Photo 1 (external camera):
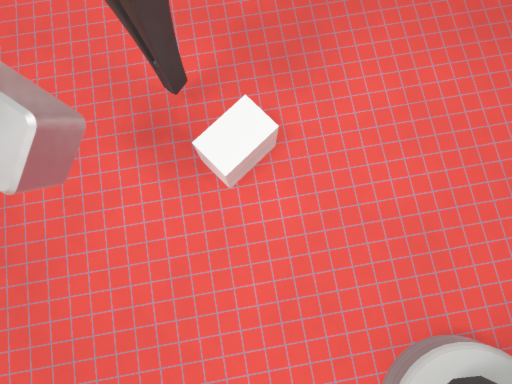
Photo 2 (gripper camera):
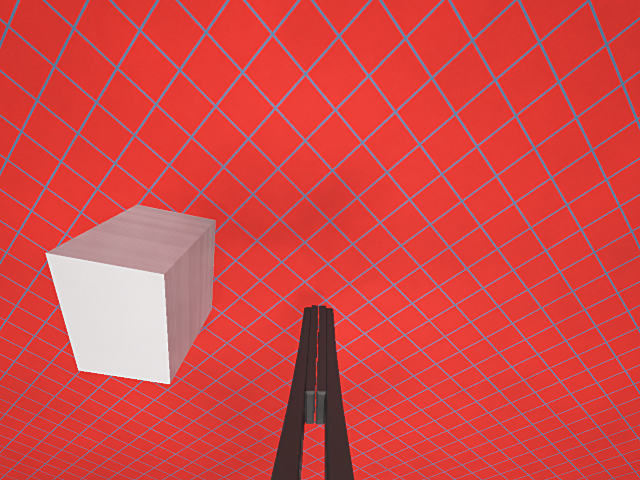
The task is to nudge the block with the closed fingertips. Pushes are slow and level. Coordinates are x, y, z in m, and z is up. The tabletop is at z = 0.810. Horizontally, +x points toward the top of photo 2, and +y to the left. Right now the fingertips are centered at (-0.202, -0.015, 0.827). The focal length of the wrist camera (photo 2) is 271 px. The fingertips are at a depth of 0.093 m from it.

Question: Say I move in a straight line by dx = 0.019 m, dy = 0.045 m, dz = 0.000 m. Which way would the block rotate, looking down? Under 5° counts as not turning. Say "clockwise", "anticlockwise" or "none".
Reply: anticlockwise
